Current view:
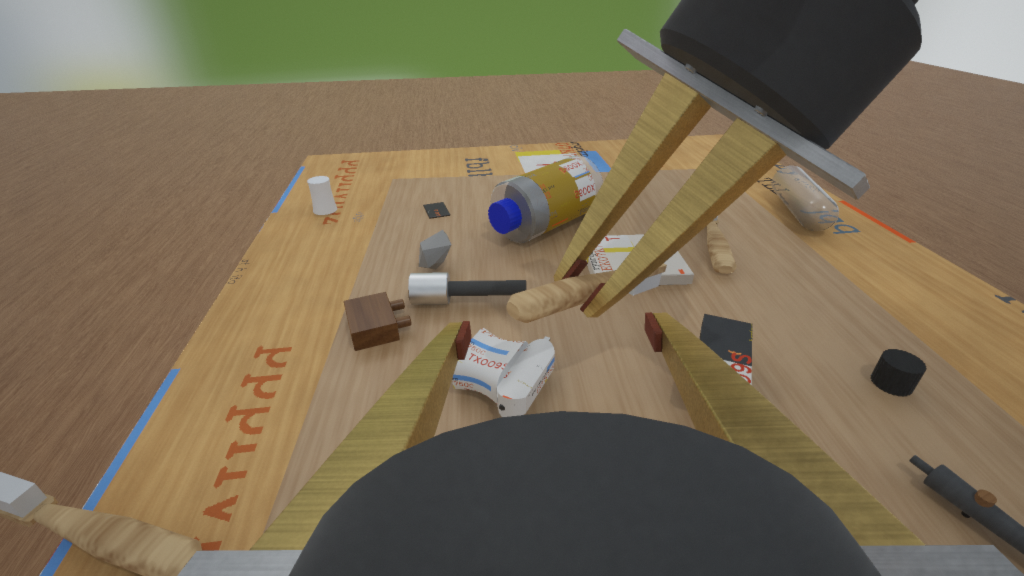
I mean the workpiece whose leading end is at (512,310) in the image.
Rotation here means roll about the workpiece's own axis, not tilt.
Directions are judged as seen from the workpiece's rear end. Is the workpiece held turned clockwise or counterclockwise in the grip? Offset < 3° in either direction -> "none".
clockwise
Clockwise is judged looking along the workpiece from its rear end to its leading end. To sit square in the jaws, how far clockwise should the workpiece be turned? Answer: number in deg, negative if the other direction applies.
-16.7
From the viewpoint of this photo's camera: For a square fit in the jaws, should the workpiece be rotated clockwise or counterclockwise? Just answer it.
clockwise
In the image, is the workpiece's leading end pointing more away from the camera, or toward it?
toward
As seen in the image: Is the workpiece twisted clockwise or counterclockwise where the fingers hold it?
counterclockwise
